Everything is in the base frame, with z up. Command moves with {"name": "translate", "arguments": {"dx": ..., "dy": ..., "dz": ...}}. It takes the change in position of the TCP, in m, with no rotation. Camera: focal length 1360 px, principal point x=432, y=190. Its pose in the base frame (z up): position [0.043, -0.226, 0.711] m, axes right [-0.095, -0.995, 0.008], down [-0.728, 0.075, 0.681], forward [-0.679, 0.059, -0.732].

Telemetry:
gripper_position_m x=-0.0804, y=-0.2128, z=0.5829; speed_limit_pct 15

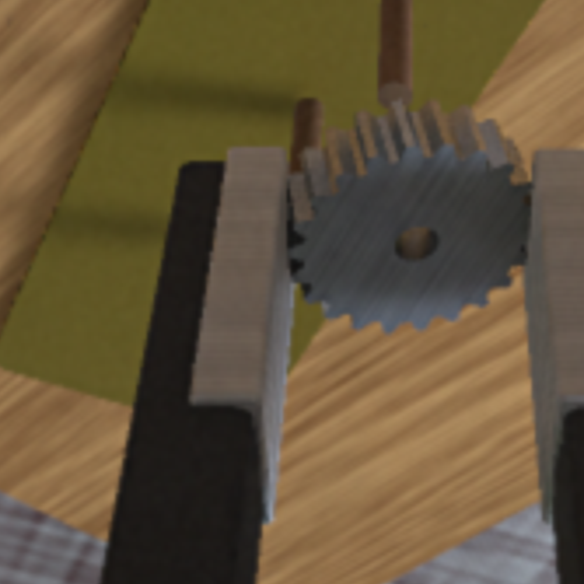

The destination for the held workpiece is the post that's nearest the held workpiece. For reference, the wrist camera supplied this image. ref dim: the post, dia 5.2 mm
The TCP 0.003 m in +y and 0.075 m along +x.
{"name": "translate", "arguments": {"dx": 0.0750, "dy": 0.0030, "dz": 0.0000}}
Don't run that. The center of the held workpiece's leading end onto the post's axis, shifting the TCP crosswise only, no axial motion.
{"name": "translate", "arguments": {"dx": -0.0001, "dy": 0.0014, "dz": 0.0000}}
